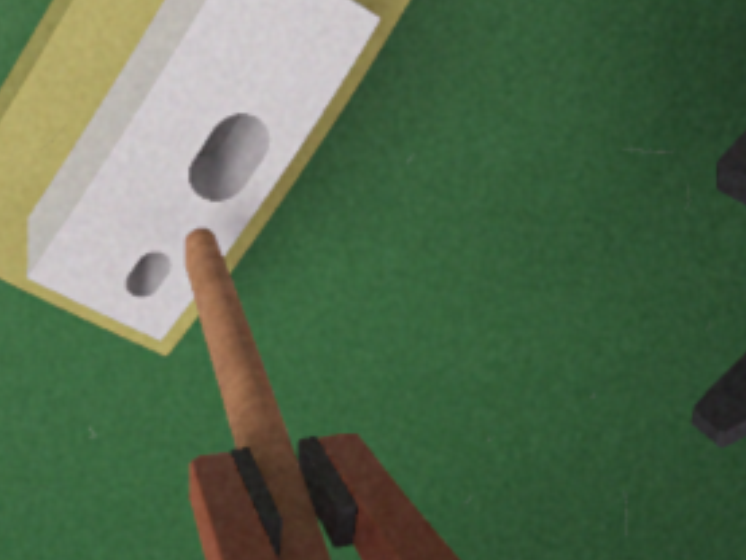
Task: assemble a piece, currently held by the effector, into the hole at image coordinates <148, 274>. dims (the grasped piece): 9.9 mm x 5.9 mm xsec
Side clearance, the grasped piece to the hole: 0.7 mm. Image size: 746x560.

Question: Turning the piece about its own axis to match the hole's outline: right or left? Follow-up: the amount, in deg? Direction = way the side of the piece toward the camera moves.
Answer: Right, 33.4°

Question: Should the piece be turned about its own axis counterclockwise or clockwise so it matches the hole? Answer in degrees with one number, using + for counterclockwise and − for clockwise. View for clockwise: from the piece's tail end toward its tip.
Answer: -33.4

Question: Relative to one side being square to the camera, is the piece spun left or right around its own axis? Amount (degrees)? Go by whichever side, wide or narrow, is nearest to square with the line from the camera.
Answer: Right, 16.9°

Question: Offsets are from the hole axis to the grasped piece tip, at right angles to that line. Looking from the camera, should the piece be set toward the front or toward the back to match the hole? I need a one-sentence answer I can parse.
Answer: It should be set toward the back.

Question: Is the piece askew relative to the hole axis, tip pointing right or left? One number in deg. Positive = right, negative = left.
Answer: 0.0
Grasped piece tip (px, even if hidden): (199,249)
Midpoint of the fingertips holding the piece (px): (272,460)
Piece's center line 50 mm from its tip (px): (253,416)
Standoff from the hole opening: 11.7 mm
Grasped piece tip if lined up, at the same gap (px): (154,305)
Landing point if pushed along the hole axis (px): (189,221)
